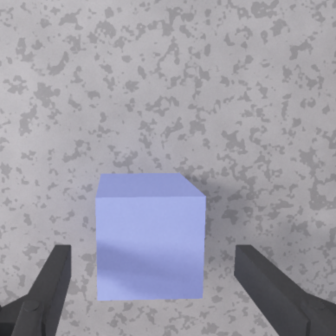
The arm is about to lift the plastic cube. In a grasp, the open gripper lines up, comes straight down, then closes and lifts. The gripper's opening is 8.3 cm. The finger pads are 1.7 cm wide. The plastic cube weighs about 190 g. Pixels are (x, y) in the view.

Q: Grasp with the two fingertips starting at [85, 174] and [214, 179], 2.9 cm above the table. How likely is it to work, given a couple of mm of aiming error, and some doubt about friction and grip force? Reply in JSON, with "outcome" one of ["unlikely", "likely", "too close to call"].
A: {"outcome": "too close to call"}
